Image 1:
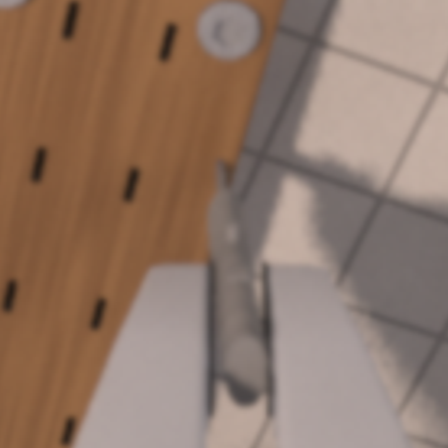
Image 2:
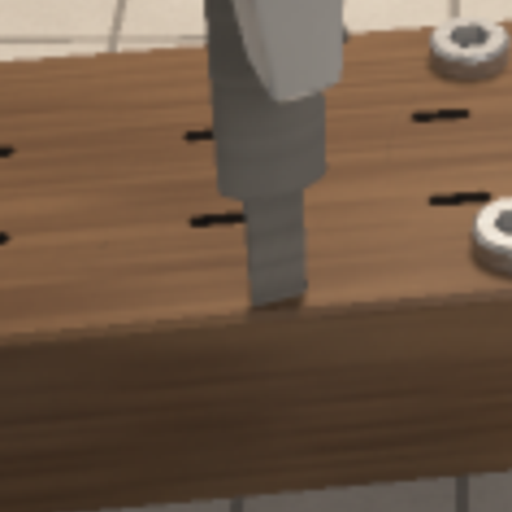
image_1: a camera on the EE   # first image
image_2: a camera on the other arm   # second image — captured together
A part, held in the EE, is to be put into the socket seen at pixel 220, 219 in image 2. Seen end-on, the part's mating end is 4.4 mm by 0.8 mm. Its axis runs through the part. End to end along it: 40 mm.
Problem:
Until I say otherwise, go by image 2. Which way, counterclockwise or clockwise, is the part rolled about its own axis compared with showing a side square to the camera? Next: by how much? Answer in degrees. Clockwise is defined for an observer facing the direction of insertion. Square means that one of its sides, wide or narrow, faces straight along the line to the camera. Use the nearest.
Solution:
Hard to tell from this view: probably between 10 degrees counterclockwise and 39 degrees counterclockwise. A closer look or another angle would help.
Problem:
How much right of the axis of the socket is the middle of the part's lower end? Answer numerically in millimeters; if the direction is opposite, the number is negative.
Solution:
3.9
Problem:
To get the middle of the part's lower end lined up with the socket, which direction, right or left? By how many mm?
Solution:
Left, 3.9 mm
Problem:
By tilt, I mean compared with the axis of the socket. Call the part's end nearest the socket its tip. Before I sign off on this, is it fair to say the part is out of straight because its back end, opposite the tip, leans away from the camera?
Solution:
No
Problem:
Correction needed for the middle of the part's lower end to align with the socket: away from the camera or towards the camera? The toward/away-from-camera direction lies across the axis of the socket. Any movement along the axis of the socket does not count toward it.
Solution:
Away
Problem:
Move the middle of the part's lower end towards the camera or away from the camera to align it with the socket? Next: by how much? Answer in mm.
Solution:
Away, 9.7 mm
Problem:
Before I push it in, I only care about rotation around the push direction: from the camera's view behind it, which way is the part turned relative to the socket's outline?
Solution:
Counterclockwise
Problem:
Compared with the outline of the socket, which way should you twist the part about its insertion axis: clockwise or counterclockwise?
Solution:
Twist it clockwise.
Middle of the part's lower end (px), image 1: (219, 175)
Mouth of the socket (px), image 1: (131, 185)
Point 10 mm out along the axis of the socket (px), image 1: (128, 226)
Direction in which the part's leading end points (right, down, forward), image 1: [-0.06, -0.45, 0.89]
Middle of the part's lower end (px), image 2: (278, 296)
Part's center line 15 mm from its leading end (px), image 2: (269, 132)
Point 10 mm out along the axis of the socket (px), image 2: (210, 112)
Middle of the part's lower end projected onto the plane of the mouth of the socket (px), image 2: (278, 298)
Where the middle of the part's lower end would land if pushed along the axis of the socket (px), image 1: (219, 174)
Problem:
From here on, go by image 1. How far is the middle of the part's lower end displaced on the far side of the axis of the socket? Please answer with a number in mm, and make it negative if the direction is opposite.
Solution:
-1.5
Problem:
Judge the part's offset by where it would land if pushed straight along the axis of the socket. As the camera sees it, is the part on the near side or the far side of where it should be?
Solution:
the near side
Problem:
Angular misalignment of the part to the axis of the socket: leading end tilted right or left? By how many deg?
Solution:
Left, 2 degrees
